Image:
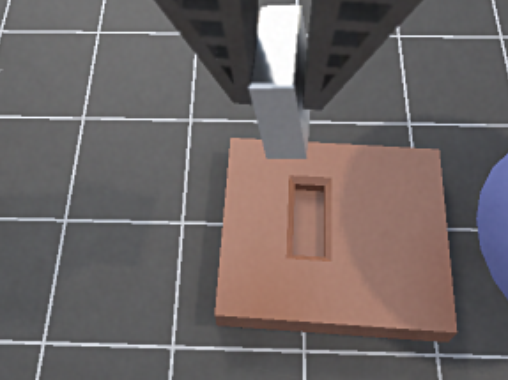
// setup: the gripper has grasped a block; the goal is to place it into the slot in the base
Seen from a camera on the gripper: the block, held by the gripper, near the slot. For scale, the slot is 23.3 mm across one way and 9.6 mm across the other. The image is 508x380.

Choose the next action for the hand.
Swing the block's top 9.6° right and 5.8° towards the camera, pivoting on its lower end. Roll it 2.0° counterclockwise, as seen from its top. Move the block 8 mm right and 4 mm away from the camera. Then slide it straight in.
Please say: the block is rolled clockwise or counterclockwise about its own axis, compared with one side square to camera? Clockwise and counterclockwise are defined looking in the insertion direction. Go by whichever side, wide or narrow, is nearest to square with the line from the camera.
Clockwise
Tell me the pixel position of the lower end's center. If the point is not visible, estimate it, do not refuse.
(290,119)
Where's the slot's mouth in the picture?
(309,216)
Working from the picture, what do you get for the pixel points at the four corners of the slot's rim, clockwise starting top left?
(295,181), (325,183), (325,254), (293,252)
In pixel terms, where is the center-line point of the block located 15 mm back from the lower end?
(282,77)
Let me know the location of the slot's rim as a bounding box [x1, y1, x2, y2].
[293, 181, 325, 254]
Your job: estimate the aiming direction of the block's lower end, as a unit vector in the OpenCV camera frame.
[0.17, 0.66, 0.73]
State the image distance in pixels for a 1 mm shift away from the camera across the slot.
3.1
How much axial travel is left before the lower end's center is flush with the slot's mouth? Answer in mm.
65 mm
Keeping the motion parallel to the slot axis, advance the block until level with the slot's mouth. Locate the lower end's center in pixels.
(281,225)
